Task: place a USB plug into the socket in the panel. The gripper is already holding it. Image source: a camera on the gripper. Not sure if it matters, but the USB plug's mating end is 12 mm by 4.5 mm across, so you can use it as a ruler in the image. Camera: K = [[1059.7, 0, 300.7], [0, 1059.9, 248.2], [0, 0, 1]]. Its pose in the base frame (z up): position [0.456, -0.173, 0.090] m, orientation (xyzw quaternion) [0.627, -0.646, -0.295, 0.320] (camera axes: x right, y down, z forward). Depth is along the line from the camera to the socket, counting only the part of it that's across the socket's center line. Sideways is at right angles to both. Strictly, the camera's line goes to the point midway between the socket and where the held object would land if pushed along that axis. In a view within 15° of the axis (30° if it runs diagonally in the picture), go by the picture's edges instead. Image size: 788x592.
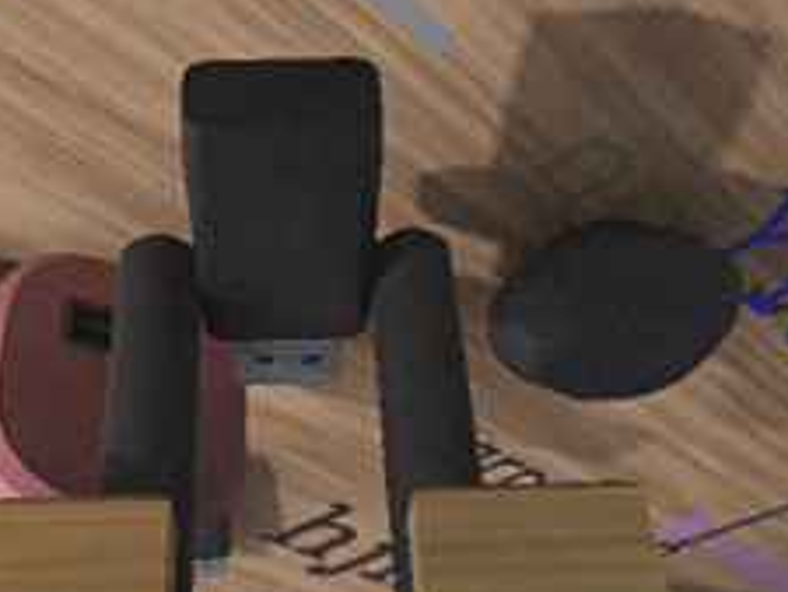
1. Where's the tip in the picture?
[288, 368]
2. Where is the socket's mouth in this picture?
[123, 335]
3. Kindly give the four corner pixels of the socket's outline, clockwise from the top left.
[73, 304], [172, 332], [171, 366], [69, 339]
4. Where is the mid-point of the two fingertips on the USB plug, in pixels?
[285, 251]
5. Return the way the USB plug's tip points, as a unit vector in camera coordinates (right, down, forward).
[0.00, 0.60, 0.80]
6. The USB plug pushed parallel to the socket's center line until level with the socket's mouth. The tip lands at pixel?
[263, 392]
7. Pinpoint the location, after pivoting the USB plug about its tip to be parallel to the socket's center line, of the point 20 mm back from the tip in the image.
[386, 275]
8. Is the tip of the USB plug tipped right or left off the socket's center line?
Right
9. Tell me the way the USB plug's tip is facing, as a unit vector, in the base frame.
[-1.00, 0.01, -0.03]
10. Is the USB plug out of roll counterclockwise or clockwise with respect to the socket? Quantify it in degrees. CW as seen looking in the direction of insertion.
0°
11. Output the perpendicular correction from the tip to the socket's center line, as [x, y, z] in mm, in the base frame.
[9.4, 15.5, -2.6]
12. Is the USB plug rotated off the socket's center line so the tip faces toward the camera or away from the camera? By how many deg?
20° away
